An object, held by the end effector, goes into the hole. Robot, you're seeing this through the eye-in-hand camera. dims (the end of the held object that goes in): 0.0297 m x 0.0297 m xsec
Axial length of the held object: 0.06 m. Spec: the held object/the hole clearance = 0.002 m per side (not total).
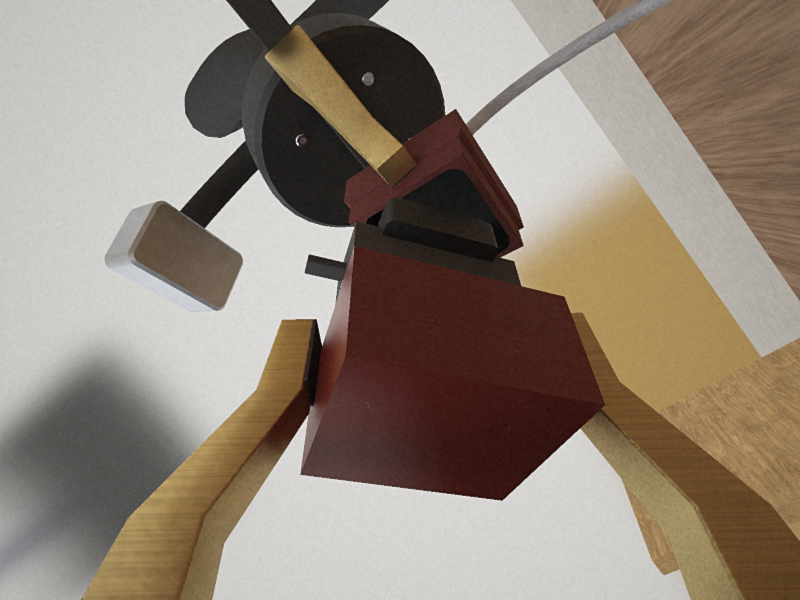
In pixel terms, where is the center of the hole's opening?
[438, 234]

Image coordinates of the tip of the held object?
[423, 250]

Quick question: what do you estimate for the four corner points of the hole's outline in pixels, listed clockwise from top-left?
[358, 223], [459, 162], [514, 245], [422, 292]

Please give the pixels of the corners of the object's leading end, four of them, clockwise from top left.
[390, 195], [490, 223], [451, 295], [361, 275]

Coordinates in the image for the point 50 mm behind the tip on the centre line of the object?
[436, 401]

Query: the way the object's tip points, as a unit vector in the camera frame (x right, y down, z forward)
[-0.02, -0.70, 0.72]

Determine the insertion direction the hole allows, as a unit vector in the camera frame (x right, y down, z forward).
[-0.01, -0.70, 0.72]

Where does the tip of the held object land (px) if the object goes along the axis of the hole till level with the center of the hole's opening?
[422, 229]

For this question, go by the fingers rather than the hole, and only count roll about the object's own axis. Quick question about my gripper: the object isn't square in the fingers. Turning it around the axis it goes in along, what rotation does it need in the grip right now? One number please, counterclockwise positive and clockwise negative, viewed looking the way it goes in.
19°

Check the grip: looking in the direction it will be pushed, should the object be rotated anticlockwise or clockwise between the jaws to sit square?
It should be rotated anticlockwise between the jaws.

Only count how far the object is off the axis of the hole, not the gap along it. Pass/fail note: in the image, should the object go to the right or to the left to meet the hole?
To the right

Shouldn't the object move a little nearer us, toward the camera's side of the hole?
No

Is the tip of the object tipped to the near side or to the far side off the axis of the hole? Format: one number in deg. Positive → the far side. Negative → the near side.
0

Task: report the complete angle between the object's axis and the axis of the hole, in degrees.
0°
